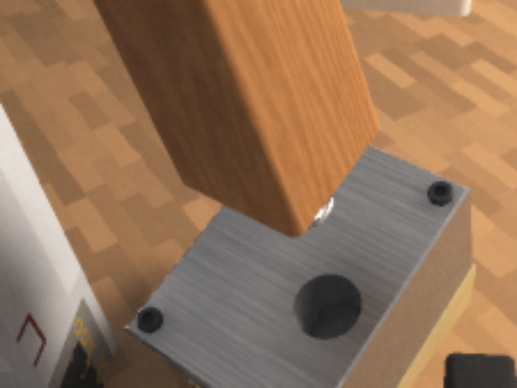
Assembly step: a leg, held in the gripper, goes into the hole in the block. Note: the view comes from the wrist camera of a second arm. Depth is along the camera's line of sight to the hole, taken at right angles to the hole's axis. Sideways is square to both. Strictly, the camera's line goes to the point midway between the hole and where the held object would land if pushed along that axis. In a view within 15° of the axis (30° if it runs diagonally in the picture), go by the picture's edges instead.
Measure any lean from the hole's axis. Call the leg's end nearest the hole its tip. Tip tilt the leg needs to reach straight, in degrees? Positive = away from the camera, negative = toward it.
+2°

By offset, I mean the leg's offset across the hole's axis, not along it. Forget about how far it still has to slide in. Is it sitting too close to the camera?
No

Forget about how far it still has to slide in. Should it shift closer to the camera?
Yes
